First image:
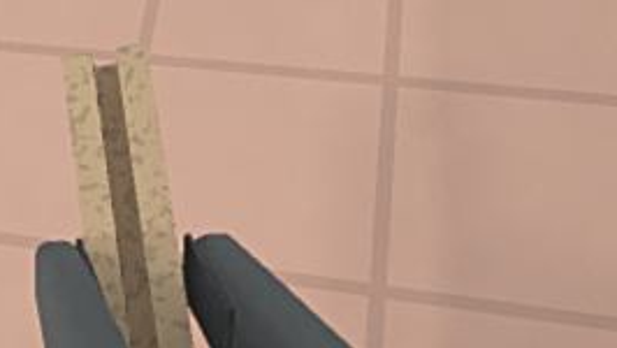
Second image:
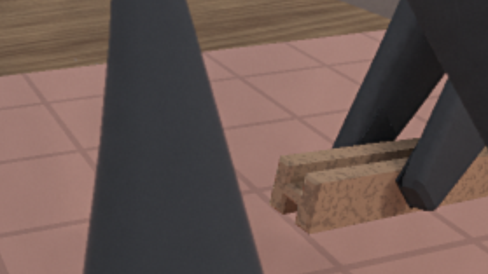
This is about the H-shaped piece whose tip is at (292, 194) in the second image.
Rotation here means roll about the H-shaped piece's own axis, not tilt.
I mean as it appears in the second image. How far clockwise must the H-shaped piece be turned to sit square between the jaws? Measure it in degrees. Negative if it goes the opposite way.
-15.5
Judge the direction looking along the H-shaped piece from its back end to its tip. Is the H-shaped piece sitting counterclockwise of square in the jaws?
Yes
